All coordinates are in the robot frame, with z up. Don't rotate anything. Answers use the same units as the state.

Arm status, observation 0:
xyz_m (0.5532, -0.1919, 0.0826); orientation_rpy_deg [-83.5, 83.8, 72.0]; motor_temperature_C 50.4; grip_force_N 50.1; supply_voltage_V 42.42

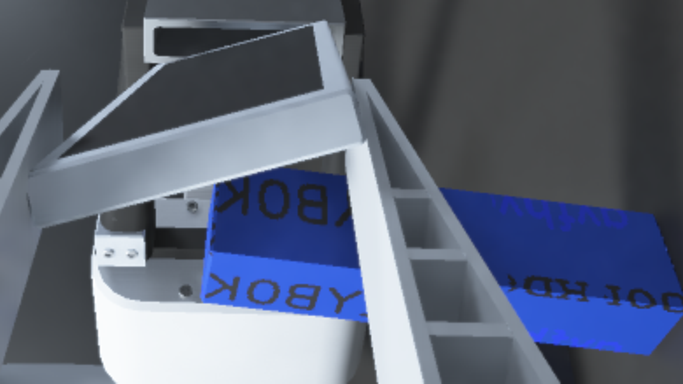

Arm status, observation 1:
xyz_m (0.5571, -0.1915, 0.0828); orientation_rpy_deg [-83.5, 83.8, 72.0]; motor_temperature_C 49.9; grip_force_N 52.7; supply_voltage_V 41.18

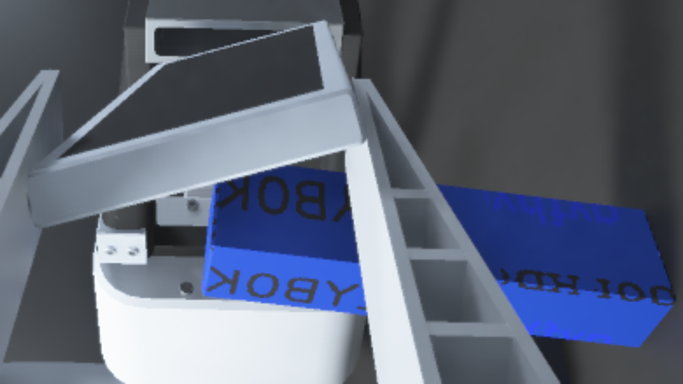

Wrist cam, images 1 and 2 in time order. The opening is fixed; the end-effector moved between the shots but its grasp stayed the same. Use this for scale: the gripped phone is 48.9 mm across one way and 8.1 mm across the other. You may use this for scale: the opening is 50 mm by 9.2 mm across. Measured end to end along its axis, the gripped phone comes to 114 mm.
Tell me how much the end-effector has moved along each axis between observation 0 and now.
(0.0039, 0.0004, 0.0002)
